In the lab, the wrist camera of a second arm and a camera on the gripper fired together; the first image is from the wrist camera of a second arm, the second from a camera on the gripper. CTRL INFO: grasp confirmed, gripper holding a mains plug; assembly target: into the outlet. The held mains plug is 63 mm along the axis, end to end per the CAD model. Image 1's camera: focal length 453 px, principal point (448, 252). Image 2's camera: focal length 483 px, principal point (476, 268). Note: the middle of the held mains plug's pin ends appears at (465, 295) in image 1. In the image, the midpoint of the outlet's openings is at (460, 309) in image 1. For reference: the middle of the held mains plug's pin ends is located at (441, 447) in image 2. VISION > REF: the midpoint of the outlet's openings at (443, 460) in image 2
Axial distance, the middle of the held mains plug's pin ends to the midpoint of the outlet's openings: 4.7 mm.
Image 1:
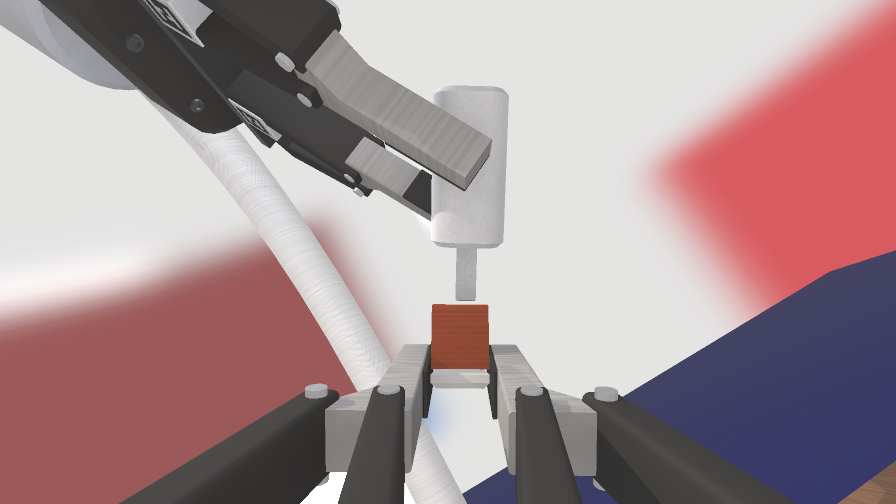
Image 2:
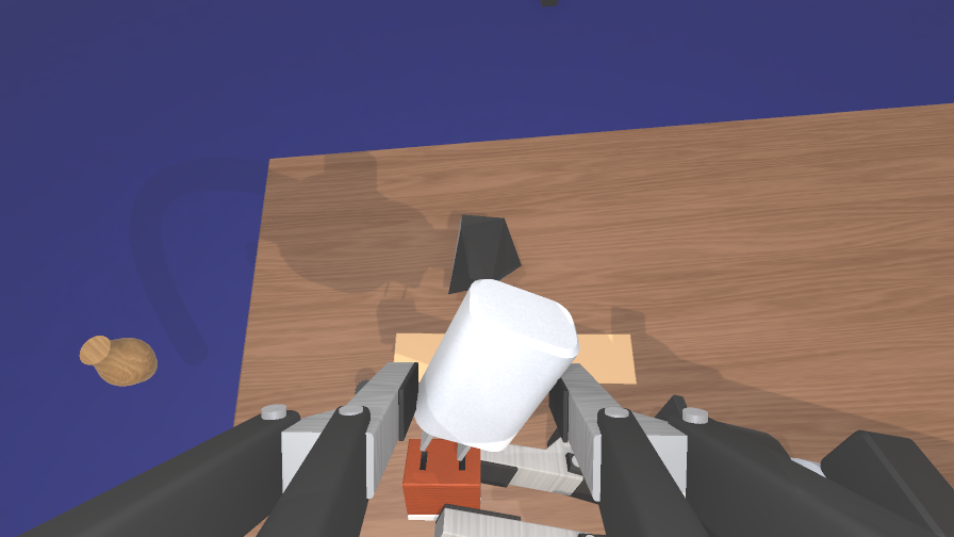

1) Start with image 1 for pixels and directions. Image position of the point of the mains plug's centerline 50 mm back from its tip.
(469, 138)
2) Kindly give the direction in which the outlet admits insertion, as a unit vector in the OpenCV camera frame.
[-0.01, 0.97, -0.26]
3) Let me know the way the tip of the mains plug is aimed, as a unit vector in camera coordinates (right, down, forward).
[-0.02, 0.99, 0.15]
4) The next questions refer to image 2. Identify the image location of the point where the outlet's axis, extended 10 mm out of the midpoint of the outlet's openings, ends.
(441, 442)
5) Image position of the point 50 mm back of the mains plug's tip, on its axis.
(506, 345)
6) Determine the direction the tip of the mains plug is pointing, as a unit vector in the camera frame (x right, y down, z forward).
[-0.40, 0.75, 0.53]
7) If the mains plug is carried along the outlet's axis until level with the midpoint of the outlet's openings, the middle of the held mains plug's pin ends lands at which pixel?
(441, 455)
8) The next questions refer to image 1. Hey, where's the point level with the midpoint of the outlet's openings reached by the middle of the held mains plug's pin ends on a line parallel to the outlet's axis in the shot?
(465, 309)
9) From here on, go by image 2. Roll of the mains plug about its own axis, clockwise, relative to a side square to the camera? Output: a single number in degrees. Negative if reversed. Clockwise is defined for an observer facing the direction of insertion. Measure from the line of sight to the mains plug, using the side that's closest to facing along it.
-24
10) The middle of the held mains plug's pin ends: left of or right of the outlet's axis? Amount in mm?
Left, 0.3 mm
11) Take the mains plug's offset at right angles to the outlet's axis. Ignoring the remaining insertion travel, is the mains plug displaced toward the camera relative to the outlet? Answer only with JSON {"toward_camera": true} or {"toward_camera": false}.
{"toward_camera": false}
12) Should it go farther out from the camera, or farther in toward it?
Farther in toward the camera, 1.8 mm.
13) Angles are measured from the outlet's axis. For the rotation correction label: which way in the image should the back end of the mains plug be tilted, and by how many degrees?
Left, 23°
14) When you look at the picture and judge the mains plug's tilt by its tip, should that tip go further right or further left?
The tip should go further right.
